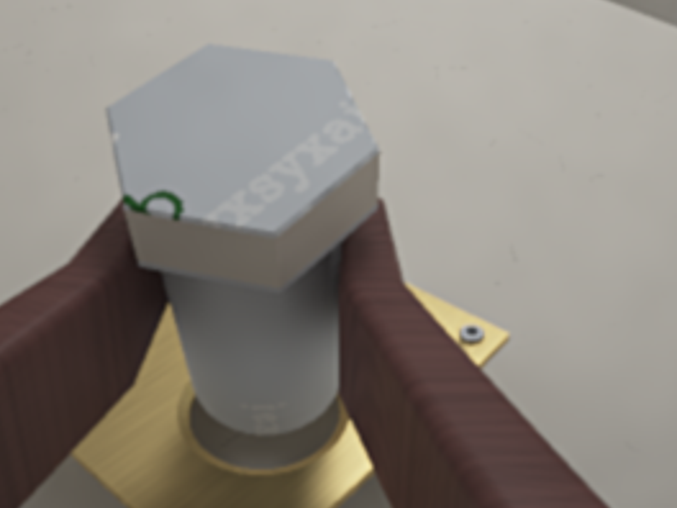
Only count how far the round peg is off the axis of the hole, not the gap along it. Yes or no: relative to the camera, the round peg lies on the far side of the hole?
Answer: Yes

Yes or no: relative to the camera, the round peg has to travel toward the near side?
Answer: Yes

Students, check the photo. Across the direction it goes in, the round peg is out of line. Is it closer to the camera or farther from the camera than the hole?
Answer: Farther

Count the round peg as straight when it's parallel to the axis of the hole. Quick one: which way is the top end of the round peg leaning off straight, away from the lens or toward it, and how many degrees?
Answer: Toward the lens, 14°

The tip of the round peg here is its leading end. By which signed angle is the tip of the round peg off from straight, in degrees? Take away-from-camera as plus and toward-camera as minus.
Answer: +14°

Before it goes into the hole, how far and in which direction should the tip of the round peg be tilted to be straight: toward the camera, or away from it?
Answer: 14° toward the camera

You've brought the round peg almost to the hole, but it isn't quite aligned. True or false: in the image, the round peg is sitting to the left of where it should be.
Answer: False

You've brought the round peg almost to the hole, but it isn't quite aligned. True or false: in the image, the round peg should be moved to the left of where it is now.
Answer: True

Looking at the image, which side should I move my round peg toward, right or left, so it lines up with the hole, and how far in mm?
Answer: Left, 1.3 mm
